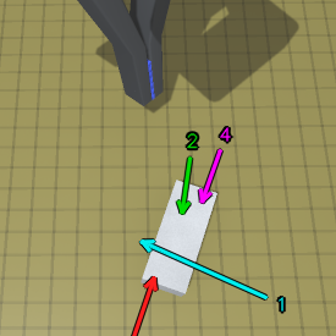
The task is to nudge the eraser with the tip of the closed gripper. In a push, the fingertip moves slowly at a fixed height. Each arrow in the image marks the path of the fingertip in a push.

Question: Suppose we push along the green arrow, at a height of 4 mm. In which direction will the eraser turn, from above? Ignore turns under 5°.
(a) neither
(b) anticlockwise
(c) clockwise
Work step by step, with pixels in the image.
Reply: The push goes from (190, 158) to (182, 212).
In the image, it goes mostly down.
The center of mass is at (178, 238).
The push's line passes through the center of mass.
Pushing down, through the center of mass, slides it with almost no turn.
Answer: a
